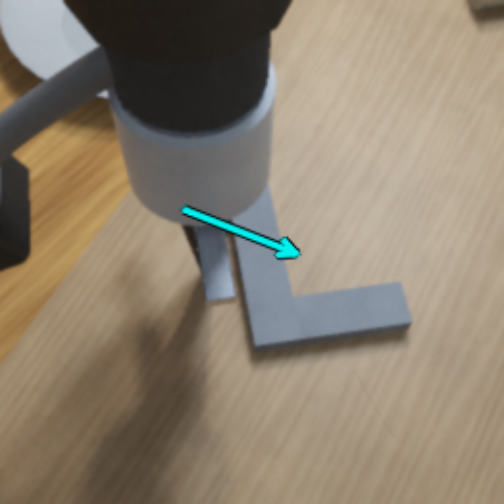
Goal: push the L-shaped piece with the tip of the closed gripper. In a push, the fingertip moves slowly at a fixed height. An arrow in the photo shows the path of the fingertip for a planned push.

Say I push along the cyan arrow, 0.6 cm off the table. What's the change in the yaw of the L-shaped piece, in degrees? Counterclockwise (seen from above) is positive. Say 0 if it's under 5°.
-22
